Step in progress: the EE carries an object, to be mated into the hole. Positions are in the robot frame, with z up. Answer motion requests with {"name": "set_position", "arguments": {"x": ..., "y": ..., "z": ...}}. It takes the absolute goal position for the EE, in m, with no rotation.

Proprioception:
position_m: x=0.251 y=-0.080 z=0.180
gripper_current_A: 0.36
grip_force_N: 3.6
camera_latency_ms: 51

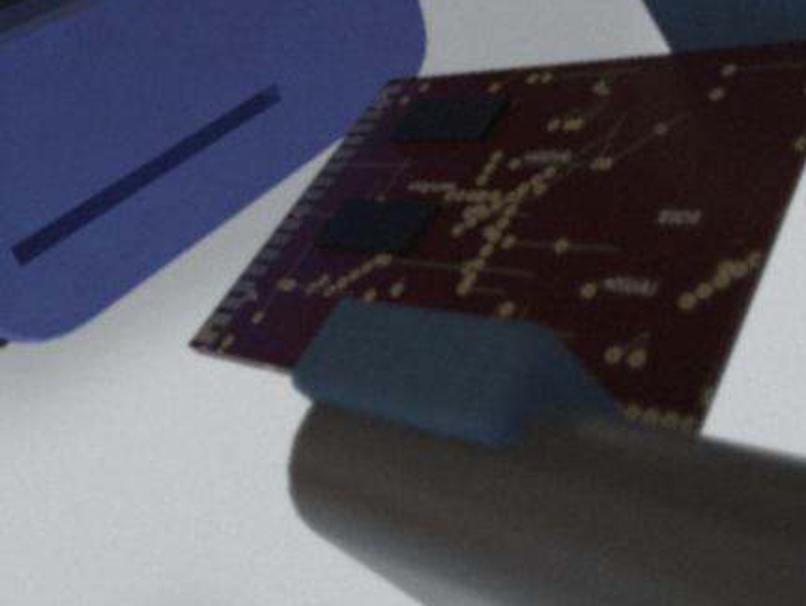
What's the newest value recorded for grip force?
3.6 N
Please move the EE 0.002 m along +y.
{"name": "set_position", "arguments": {"x": 0.251, "y": -0.078, "z": 0.180}}
